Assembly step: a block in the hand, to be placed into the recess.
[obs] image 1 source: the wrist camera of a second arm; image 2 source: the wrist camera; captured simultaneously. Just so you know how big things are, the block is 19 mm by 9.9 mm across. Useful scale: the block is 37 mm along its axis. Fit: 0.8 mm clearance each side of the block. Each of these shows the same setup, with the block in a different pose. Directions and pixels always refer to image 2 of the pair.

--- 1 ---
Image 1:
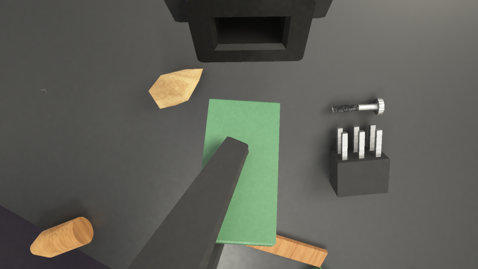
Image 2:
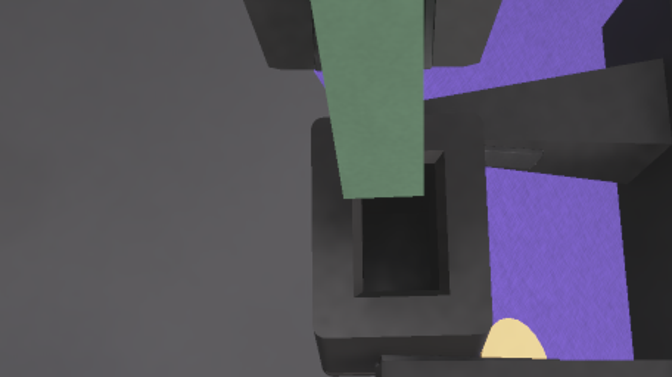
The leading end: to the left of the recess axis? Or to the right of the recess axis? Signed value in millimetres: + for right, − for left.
-3
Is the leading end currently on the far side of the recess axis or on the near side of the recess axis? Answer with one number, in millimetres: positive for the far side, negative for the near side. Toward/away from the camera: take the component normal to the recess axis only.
2
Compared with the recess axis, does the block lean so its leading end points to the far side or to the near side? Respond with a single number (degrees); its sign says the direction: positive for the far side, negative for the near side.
-4
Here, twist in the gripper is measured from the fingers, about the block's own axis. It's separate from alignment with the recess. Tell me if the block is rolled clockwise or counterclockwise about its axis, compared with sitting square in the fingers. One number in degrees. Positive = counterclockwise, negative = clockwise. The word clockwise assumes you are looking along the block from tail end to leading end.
0

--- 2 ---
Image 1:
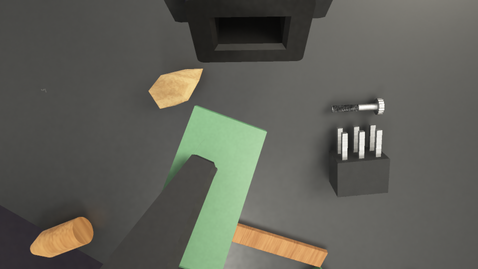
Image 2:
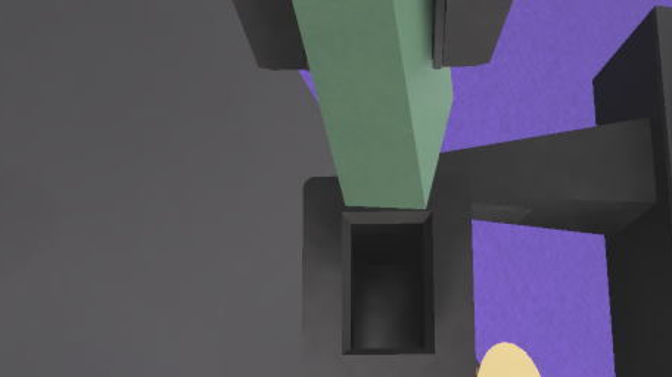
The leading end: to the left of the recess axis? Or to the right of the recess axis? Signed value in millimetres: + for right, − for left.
1
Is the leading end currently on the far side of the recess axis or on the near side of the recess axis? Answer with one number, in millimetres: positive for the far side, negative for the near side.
6
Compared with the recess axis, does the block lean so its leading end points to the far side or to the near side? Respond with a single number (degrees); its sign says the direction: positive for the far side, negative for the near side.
-19
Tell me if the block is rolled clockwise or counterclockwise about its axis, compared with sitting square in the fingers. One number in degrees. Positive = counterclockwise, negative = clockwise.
-13

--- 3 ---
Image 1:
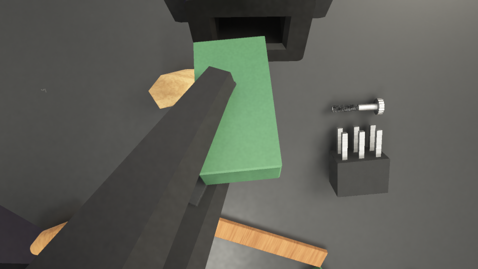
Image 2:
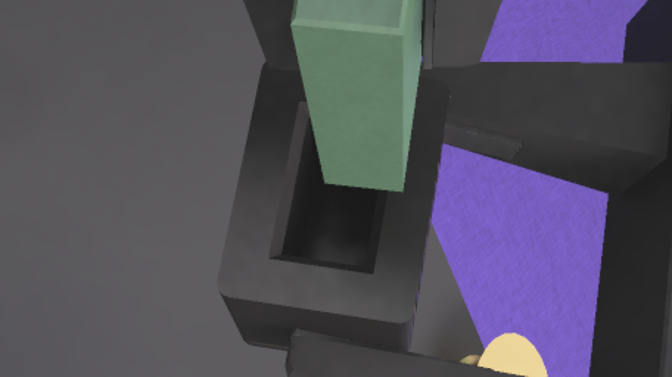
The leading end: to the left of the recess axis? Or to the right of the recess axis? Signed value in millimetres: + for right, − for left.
5
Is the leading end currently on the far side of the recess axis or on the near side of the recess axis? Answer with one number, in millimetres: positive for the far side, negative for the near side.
5
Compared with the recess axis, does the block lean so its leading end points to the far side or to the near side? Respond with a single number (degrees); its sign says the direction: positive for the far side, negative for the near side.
4
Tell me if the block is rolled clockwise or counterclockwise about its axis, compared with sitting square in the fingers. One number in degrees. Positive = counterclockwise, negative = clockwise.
-8

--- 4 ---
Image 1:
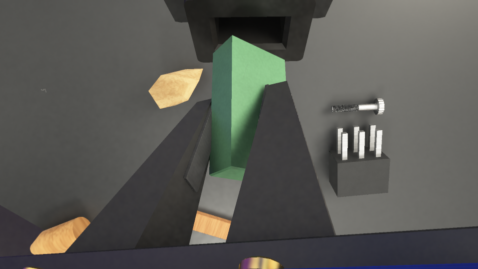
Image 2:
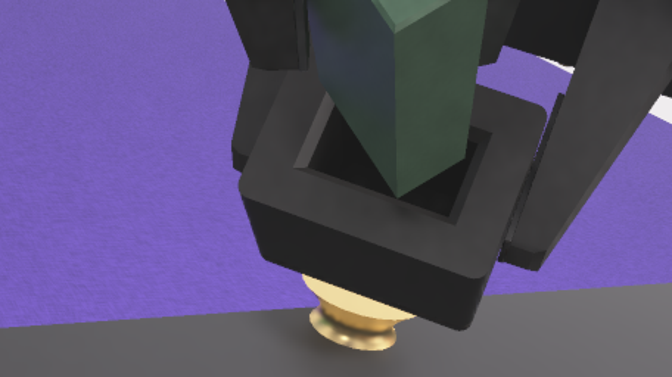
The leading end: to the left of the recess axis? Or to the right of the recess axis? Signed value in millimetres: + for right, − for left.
0
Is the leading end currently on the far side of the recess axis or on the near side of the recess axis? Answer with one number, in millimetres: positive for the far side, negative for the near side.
0
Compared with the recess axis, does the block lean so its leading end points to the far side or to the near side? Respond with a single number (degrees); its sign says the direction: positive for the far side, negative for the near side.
3
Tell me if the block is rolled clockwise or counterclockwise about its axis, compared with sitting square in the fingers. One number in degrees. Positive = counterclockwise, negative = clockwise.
31

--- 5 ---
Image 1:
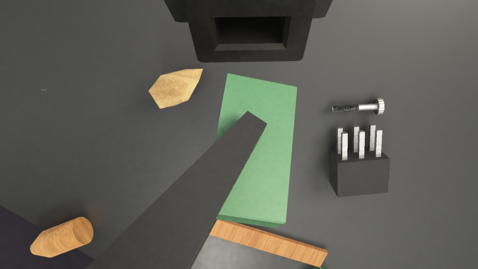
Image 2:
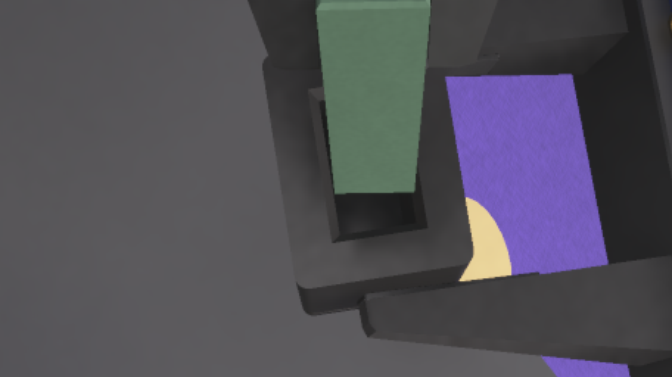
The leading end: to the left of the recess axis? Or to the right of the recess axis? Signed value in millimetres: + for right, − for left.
1
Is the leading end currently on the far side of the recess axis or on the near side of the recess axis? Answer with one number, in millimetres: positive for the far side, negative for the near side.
-2
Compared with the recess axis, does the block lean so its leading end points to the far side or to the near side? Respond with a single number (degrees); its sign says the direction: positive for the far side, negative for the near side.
-8
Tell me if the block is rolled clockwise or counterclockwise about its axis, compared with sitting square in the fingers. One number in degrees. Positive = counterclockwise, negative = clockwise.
0
